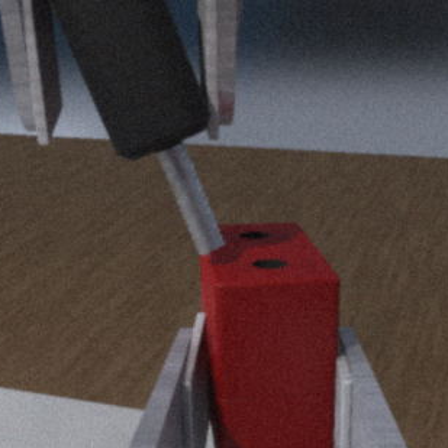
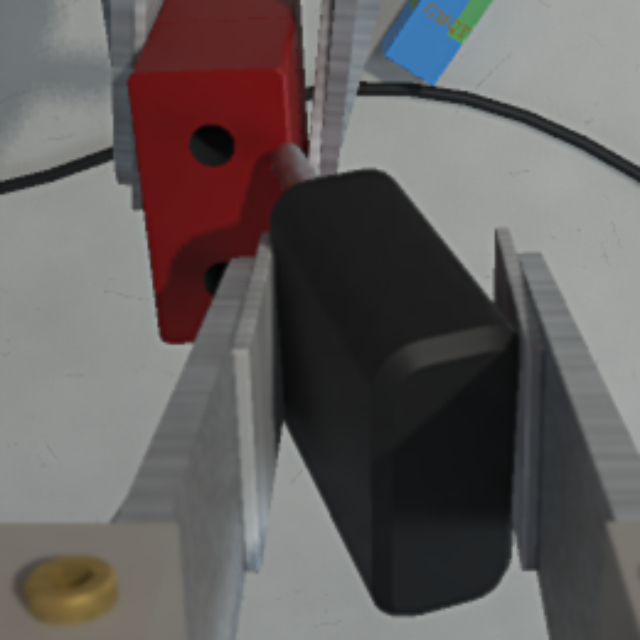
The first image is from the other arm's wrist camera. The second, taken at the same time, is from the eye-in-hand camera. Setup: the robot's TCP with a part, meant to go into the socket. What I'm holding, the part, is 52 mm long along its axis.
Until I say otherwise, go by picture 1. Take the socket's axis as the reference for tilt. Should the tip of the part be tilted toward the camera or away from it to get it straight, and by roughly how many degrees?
Away from the camera, 3°
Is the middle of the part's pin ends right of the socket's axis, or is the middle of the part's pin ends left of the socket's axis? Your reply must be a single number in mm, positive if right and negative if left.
-9
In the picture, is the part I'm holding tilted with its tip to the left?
No
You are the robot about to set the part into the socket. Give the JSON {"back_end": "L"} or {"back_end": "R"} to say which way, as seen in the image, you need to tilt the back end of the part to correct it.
{"back_end": "R"}
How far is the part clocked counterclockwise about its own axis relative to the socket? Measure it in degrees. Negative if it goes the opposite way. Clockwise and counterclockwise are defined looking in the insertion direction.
-1
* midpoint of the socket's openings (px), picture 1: (261, 248)
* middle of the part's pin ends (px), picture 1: (210, 241)
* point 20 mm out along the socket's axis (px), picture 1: (260, 128)
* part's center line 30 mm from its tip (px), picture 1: (138, 67)
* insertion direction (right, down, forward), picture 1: [0.02, 0.93, 0.38]
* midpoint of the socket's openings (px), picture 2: (218, 215)
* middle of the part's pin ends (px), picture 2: (287, 225)
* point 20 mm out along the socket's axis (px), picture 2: (201, 293)
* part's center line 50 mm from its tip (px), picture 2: (444, 479)
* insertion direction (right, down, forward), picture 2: [0.05, -0.49, 0.87]
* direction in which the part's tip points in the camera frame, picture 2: [-0.30, -0.52, 0.79]
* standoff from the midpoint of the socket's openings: 1 mm
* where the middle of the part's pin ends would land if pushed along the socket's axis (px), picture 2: (287, 219)
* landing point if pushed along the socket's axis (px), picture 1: (210, 249)
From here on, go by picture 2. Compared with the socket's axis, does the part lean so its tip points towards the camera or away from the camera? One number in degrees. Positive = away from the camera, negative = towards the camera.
0
